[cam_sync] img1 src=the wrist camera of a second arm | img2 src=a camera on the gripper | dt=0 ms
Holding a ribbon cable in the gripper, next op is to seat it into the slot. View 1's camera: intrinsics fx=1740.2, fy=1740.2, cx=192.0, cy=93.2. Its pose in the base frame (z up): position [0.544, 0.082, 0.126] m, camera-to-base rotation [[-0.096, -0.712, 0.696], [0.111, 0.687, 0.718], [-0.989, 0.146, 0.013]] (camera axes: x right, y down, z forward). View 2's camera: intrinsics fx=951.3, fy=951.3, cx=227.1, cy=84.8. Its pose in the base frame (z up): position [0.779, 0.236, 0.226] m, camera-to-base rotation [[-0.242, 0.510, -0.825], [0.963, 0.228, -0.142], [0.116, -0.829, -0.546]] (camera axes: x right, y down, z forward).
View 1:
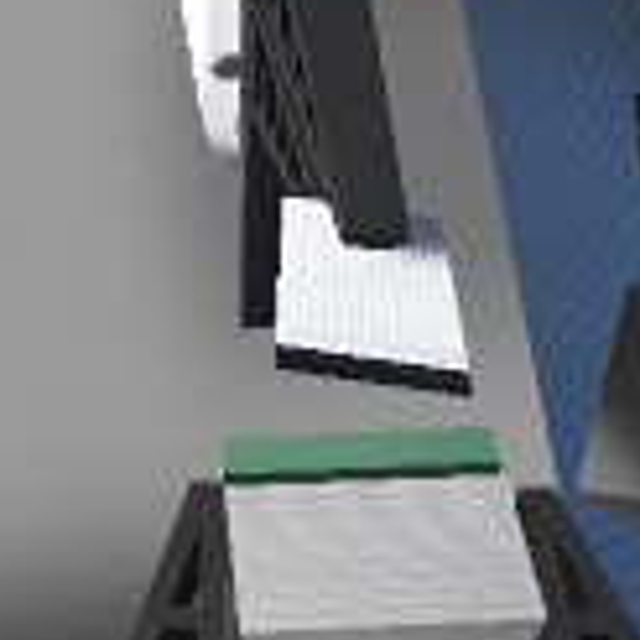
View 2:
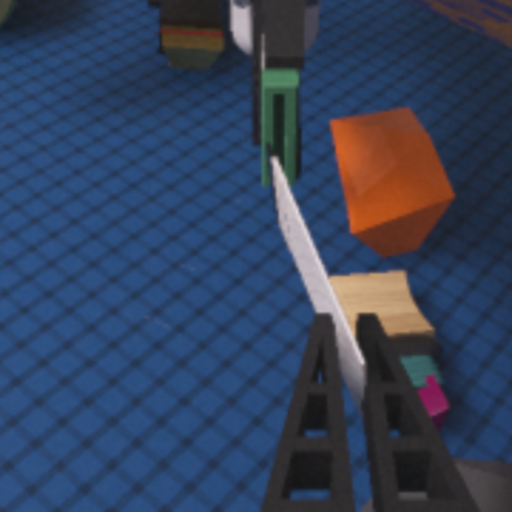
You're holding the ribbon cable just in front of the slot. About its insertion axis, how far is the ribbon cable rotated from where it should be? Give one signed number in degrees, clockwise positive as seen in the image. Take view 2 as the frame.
-7°
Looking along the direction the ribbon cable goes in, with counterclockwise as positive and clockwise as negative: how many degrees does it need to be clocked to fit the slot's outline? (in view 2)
-7°
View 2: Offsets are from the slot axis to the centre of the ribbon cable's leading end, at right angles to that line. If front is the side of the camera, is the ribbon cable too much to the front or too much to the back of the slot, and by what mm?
Too much to the back, 2.9 mm.
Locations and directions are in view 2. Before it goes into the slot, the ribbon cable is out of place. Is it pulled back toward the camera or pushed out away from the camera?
Pushed out
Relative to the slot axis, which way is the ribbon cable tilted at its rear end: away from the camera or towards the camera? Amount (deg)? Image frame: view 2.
away, 8°
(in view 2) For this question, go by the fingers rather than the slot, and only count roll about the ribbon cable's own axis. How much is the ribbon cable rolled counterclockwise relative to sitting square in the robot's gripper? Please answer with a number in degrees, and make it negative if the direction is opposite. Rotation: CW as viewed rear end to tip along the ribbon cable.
6
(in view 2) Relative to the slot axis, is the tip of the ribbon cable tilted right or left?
left
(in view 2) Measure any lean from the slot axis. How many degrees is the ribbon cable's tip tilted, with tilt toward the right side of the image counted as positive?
-16°
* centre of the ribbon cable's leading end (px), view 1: (373, 379)
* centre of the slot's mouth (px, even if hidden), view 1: (353, 455)
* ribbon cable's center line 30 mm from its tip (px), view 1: (365, 262)
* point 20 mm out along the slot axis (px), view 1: (326, 314)
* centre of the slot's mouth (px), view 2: (279, 138)
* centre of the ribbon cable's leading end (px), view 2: (271, 177)
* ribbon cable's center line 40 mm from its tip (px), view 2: (347, 357)
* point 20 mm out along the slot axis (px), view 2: (282, 206)
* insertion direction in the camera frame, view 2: [0.02, -0.55, 0.83]
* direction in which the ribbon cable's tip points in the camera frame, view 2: [-0.26, -0.63, 0.73]
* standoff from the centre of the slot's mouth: 8.3 mm
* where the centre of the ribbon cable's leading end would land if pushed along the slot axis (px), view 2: (271, 150)
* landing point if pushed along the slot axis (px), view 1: (386, 441)
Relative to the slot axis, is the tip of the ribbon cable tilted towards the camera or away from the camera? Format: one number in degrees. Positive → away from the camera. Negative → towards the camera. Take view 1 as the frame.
-18
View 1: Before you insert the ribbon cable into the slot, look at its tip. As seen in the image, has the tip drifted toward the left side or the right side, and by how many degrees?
The left side, 4 degrees
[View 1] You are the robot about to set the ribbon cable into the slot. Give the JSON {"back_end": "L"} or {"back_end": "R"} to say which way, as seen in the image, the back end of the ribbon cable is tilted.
{"back_end": "R"}
